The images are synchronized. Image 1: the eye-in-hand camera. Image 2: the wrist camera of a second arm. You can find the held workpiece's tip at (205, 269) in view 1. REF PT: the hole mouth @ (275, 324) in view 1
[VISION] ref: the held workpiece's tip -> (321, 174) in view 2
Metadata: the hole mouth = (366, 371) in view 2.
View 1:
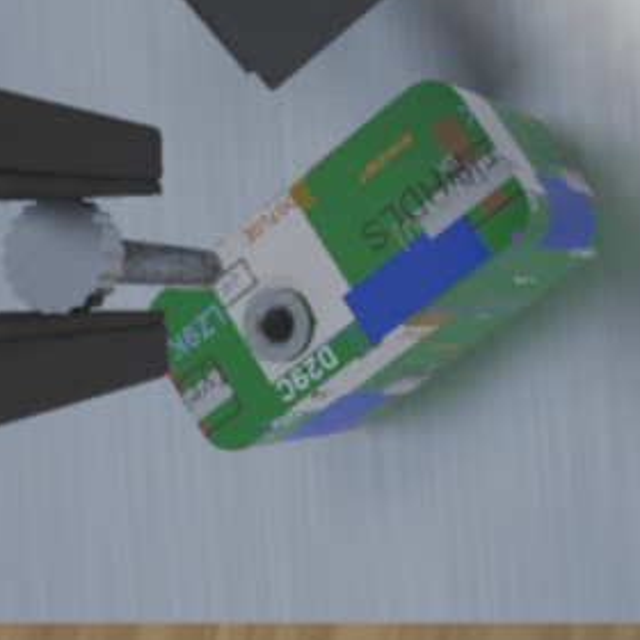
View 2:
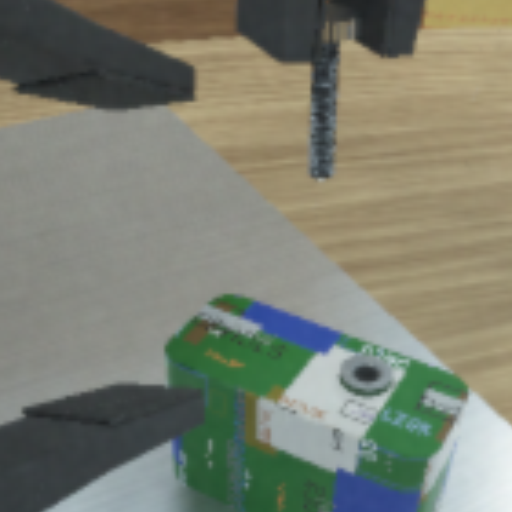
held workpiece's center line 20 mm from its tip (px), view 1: (113, 260)
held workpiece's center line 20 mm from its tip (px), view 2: (324, 73)
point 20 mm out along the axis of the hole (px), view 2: (377, 294)
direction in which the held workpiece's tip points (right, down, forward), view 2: [-0.05, 0.84, 0.54]
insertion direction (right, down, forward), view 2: [-0.09, 0.82, 0.56]
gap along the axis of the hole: 40.8 mm
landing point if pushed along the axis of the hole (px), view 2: (307, 343)
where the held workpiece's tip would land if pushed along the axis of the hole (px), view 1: (354, 277)

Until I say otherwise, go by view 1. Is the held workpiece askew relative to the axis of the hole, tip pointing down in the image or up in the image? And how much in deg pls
1° down

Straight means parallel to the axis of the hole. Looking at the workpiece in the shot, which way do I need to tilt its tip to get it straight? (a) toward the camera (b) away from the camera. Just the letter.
a

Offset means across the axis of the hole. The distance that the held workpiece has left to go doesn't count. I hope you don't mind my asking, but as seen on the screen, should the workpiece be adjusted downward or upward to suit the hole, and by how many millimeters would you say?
Downward, 7.1 mm

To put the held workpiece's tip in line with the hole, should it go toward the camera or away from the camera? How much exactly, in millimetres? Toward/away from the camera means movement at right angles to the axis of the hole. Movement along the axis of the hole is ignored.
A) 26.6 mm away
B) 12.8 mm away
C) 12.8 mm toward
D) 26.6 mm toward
B

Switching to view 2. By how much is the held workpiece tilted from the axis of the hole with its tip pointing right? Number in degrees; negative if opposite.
2
